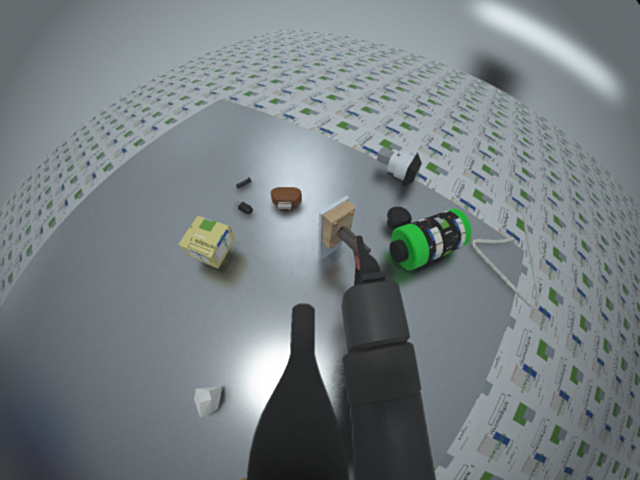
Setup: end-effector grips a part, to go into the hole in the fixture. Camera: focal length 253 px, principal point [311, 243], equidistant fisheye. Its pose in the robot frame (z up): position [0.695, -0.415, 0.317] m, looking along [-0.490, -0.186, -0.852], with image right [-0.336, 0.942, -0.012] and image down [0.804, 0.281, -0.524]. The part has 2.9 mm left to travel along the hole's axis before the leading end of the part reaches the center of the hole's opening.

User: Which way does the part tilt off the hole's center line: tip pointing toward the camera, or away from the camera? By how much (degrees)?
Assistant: Toward, 3°
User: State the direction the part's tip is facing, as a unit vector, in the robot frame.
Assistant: [-0.50, -0.87, 0.02]
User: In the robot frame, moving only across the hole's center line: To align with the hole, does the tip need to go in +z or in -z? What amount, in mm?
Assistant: -z, 2 mm
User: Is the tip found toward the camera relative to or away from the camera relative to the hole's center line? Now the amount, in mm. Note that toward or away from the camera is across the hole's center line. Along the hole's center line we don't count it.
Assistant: Hard to tell from this view: somewhere between 12 mm toward and 1 mm away. A closer look or another angle would help.
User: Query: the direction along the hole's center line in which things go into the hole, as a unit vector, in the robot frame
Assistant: [-0.55, -0.84, 0.00]
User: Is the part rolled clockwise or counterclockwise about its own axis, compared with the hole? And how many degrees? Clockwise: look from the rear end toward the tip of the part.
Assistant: Can't tell exactly from this view: probably between 10° clockwise and 22° counterclockwise. I'd look again from closer, or from another side.
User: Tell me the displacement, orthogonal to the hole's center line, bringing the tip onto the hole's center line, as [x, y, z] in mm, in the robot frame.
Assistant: [0.1, -0.1, -2.2]
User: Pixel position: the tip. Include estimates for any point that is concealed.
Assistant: [342, 231]
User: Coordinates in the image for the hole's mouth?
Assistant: [340, 231]
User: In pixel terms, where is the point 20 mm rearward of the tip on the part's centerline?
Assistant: [354, 243]
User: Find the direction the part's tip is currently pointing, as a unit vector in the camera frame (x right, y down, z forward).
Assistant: [-0.65, -0.66, 0.38]
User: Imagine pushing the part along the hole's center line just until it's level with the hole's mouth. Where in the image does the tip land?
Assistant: [340, 230]
